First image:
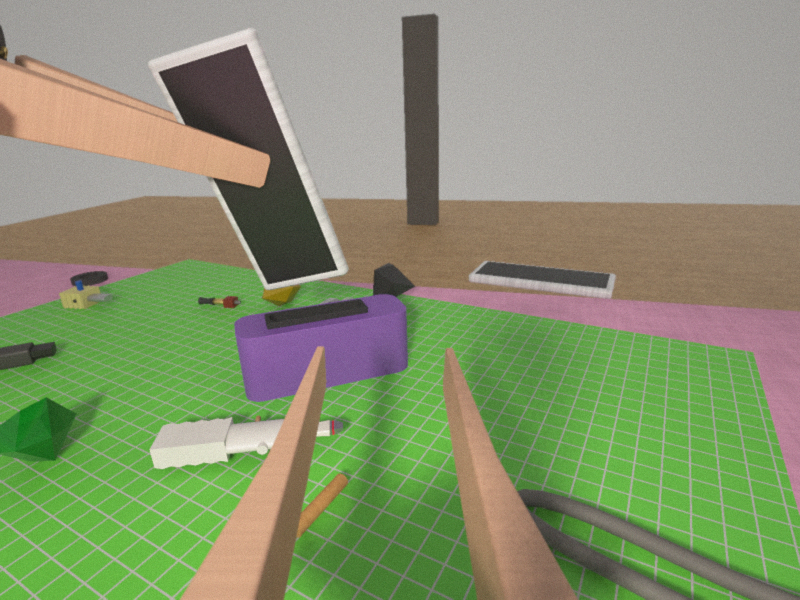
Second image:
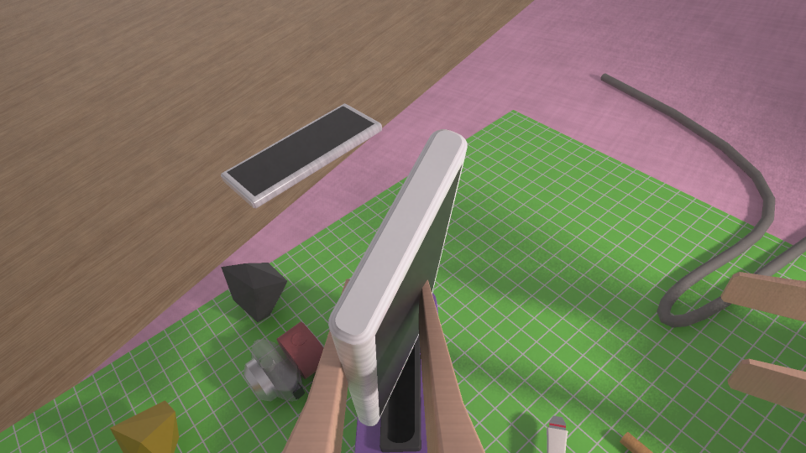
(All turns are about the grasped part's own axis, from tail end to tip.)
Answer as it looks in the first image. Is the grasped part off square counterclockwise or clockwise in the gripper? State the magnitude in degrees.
25° clockwise

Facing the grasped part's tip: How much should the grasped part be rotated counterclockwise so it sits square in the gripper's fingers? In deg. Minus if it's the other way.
-25

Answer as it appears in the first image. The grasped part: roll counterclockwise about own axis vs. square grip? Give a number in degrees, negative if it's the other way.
-25
